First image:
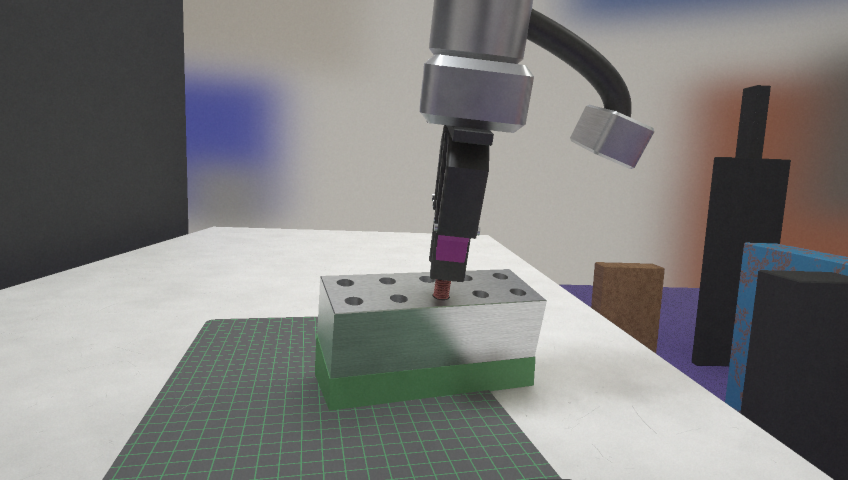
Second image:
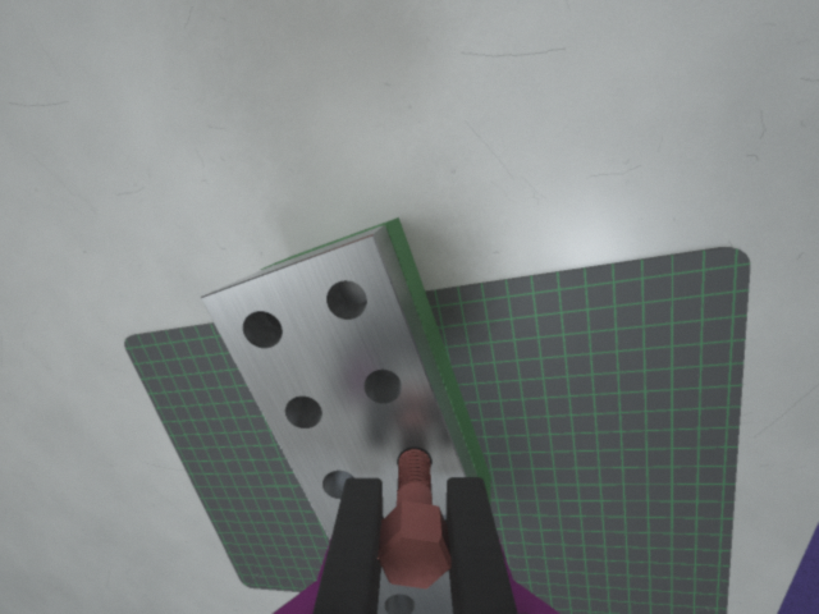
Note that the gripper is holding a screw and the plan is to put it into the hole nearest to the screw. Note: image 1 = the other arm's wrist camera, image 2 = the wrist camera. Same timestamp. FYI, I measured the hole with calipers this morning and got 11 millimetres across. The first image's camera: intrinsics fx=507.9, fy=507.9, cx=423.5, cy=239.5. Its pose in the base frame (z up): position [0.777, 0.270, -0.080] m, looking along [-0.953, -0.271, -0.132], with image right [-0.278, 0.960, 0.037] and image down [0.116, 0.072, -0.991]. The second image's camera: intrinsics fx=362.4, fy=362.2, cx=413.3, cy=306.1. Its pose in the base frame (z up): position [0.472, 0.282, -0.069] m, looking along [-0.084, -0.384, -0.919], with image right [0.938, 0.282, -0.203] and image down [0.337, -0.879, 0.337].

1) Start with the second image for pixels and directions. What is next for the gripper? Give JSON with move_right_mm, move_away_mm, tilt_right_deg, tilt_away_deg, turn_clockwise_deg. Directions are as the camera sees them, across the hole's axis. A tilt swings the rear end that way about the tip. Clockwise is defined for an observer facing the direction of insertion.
{"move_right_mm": 0.1, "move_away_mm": 0.0, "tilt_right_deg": 0, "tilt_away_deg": 0, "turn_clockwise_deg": 0}
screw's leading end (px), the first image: (441, 295)
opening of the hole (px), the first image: (441, 296)
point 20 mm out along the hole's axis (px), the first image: (445, 266)
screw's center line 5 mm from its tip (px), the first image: (442, 288)
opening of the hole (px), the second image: (414, 462)
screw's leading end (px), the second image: (414, 462)
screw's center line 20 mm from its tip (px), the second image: (414, 516)
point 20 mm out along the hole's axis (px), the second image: (415, 515)
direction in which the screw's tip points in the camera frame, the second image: [0.00, -0.27, 0.96]
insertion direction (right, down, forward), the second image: [-0.01, -0.27, 0.96]
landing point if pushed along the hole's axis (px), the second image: (414, 461)
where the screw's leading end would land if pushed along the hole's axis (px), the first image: (441, 296)
